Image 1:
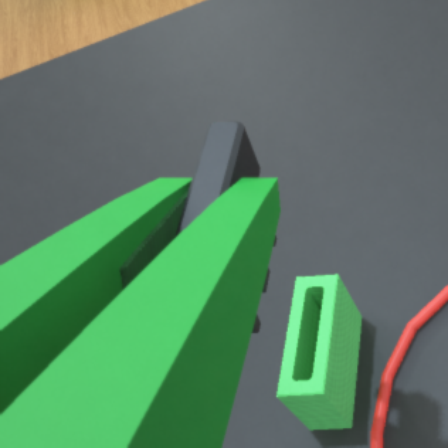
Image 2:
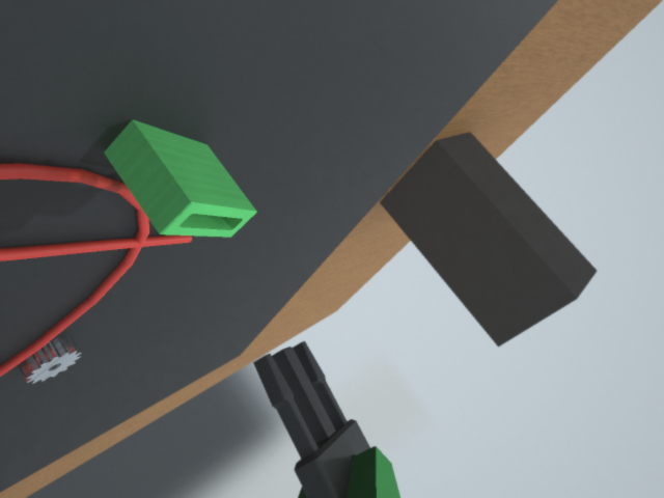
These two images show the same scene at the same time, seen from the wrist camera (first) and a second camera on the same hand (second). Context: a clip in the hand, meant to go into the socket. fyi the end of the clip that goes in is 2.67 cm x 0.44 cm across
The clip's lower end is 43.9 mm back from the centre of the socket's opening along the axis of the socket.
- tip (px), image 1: (259, 282)
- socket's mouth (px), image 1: (308, 331)
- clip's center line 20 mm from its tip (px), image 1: (238, 241)
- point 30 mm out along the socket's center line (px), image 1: (274, 283)
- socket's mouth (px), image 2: (213, 222)
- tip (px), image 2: (281, 350)
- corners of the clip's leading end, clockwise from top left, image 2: (252, 362), (265, 354), (305, 340), (293, 347)
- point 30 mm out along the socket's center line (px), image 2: (270, 301)
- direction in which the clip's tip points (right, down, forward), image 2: [-0.48, -0.85, 0.21]
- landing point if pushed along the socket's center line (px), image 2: (194, 227)
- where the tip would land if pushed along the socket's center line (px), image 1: (313, 354)

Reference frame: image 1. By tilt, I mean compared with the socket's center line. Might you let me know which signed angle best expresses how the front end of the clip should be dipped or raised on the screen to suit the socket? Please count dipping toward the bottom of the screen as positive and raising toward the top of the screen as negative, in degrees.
+1.9°

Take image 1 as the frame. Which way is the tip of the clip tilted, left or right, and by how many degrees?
Left, 7.9 degrees

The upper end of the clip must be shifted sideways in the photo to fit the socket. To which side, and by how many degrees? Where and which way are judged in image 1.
Left, 7.9°

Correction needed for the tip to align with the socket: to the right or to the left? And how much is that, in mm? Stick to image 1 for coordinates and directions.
3 mm left

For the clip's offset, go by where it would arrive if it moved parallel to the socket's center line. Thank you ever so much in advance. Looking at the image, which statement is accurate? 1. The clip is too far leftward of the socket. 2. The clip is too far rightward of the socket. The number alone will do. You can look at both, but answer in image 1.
2

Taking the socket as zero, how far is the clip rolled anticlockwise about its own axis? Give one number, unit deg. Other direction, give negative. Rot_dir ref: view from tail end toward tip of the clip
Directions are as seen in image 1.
-0.4

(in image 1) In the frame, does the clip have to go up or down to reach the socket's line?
It has to go up in the frame.

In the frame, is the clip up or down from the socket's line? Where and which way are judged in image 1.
It's down from the line in the frame.
